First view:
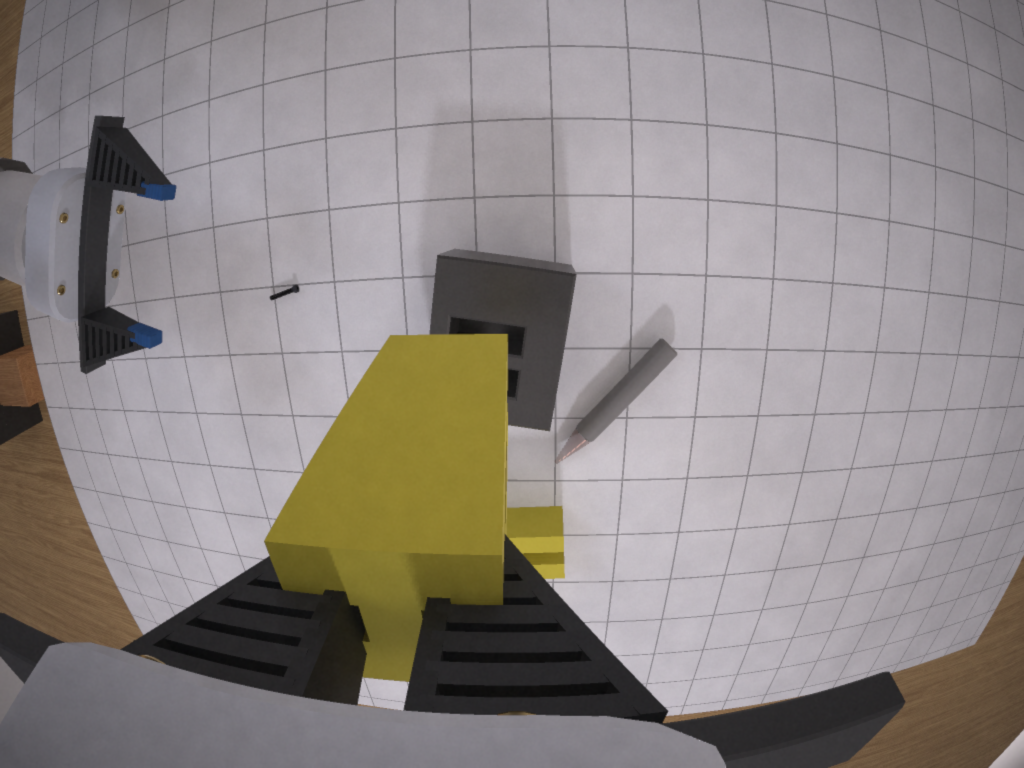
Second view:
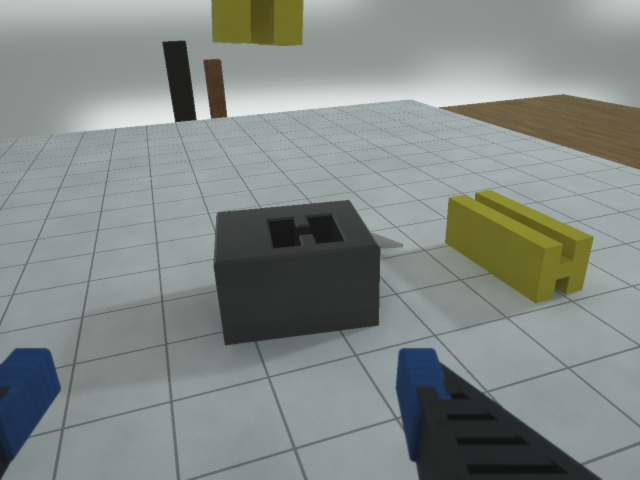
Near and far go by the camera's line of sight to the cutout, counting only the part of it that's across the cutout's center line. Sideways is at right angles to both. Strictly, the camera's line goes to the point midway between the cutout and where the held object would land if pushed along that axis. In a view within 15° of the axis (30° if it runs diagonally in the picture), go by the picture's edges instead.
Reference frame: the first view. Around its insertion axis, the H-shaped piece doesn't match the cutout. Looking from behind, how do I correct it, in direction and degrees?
Clockwise by 7°
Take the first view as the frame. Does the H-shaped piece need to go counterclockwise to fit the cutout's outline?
No
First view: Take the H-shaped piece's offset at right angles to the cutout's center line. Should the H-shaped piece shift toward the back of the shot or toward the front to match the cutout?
Toward the back
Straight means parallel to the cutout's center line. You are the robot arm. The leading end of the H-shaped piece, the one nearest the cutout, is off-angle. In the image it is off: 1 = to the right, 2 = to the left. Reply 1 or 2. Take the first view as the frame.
2
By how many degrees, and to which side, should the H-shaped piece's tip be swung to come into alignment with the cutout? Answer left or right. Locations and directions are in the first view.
6 degrees, right
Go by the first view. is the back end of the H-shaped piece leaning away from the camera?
yes
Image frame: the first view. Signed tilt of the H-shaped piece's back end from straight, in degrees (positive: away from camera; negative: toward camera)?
+4°
